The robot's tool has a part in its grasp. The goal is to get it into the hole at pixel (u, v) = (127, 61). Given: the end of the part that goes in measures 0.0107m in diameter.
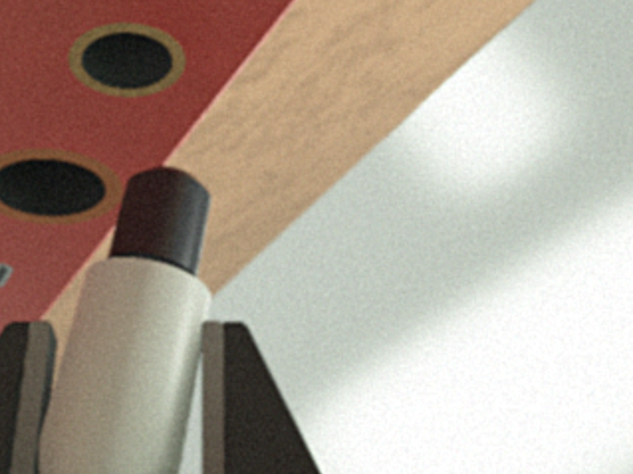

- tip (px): (171, 182)
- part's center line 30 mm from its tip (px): (115, 432)
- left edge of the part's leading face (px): (141, 177)
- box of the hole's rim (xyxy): [81, 31, 172, 89]
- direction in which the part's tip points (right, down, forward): [0.17, -0.77, 0.61]
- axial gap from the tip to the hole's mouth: 10.8 mm
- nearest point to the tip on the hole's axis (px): (124, 134)
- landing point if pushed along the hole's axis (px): (170, 111)

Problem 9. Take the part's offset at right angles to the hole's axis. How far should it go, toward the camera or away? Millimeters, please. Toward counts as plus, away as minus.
+10.5 mm

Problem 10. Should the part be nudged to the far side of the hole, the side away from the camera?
No

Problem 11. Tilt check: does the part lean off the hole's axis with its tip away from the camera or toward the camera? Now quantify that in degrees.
toward, 1°

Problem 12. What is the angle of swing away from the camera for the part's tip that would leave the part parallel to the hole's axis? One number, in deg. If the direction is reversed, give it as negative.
1

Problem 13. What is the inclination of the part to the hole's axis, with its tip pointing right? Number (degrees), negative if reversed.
11

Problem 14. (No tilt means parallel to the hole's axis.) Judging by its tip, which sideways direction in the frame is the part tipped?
Right
